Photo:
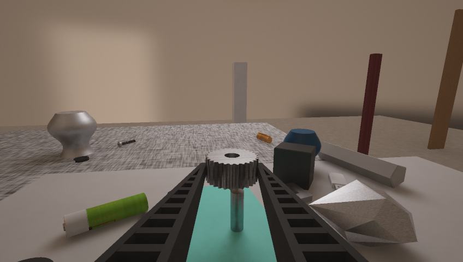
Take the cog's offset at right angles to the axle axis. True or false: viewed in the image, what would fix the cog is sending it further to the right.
True
